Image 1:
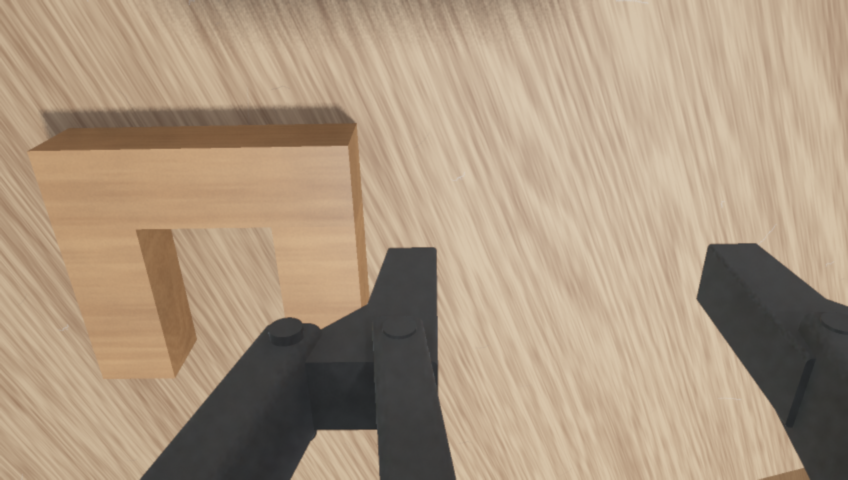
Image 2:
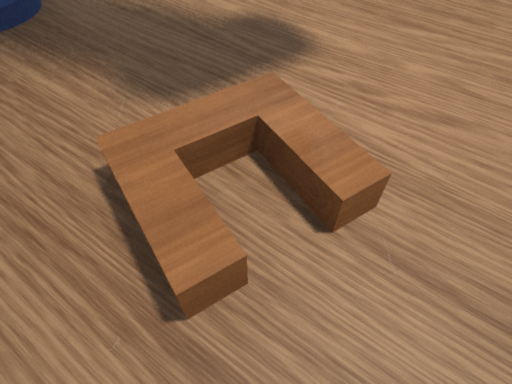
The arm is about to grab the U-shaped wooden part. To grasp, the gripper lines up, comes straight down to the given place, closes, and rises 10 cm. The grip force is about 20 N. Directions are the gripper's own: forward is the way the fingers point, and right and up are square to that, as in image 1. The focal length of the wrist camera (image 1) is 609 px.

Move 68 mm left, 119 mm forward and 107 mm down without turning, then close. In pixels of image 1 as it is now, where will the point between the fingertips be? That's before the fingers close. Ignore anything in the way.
(336, 349)

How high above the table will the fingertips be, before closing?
8 mm

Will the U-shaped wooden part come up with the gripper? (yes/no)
yes

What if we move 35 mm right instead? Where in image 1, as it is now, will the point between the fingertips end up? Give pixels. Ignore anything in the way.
(768, 272)

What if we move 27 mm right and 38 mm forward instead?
(653, 191)

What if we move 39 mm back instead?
(632, 439)

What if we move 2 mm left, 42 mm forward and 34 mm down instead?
(517, 303)

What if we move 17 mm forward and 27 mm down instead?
(541, 341)

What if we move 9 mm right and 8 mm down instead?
(614, 313)
